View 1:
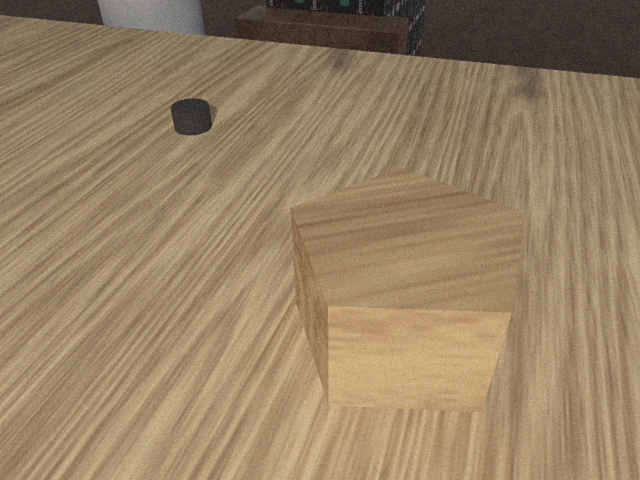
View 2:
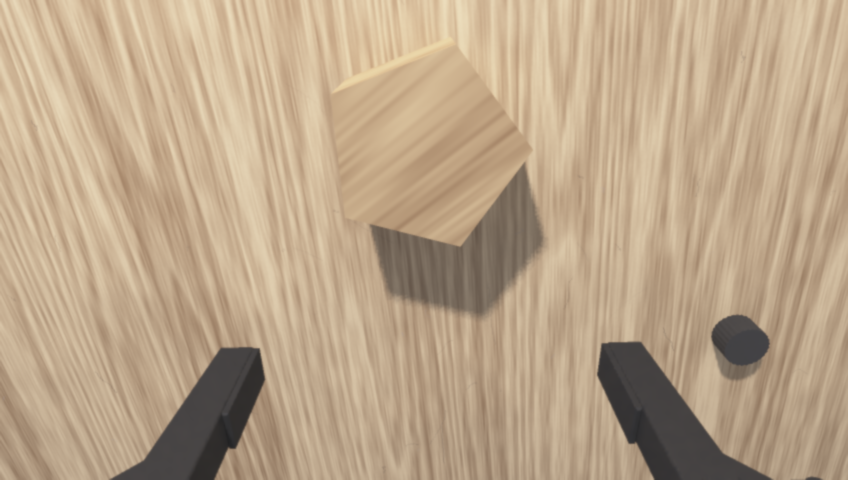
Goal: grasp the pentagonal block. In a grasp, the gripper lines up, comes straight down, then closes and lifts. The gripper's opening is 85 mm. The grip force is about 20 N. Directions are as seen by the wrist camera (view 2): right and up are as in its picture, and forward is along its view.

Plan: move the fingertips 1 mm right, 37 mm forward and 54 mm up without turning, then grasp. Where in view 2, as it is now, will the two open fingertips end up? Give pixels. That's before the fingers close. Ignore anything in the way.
(302, 169) and (564, 165)

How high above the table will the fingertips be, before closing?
48 mm

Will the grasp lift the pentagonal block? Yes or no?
No

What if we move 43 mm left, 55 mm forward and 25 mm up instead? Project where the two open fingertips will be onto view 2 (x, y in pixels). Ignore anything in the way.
(191, 258) and (427, 254)

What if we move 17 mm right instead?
(331, 363) and (667, 358)
